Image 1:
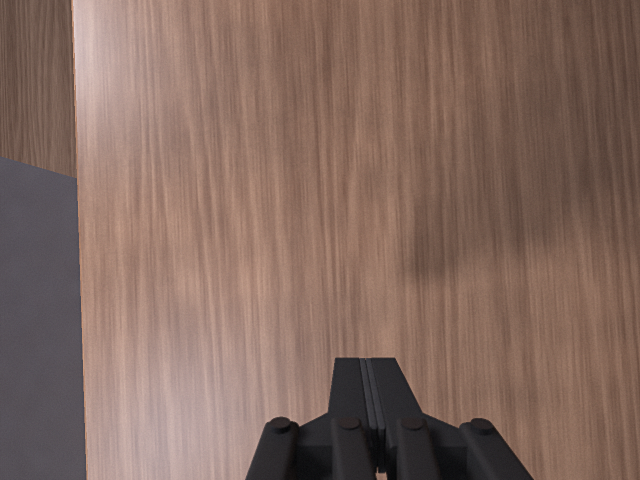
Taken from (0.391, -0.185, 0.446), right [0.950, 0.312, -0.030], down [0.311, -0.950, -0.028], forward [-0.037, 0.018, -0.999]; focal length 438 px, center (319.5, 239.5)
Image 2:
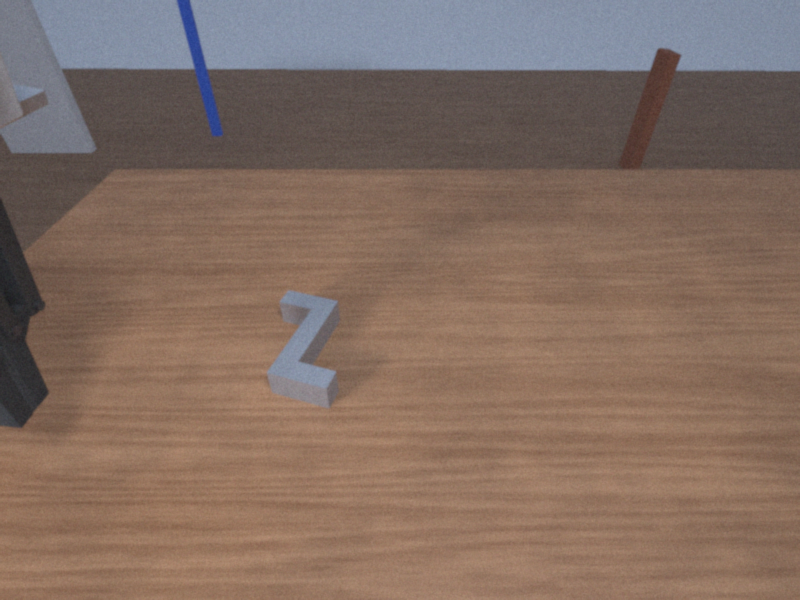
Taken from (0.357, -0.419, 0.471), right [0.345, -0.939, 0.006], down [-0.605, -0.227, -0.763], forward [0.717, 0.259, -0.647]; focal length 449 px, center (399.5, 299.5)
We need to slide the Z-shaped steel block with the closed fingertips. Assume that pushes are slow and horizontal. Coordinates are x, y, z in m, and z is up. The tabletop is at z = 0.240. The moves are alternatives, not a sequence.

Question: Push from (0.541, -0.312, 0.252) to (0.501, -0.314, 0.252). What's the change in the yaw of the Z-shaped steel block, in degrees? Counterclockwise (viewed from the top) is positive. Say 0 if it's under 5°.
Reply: -16

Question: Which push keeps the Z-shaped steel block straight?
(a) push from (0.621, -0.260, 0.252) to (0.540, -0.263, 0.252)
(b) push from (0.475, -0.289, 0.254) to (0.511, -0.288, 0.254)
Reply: (b)

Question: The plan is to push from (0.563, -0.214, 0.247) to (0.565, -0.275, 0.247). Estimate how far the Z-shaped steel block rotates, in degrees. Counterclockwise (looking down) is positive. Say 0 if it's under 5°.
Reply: -27

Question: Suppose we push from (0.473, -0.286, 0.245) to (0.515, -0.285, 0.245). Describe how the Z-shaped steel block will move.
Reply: It slides along with almost no turn.

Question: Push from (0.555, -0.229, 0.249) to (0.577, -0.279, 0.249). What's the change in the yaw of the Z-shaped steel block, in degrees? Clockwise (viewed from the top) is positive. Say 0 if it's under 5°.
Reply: 33

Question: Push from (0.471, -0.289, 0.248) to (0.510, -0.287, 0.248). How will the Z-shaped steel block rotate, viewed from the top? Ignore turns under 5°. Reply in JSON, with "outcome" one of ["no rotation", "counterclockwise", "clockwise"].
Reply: {"outcome": "no rotation"}

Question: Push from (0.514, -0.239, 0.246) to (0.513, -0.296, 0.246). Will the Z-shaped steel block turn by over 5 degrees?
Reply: Yes.

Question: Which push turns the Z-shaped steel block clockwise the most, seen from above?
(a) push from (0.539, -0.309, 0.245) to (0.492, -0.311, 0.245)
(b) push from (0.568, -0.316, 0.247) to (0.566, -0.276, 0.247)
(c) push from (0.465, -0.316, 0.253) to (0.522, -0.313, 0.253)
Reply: (a)
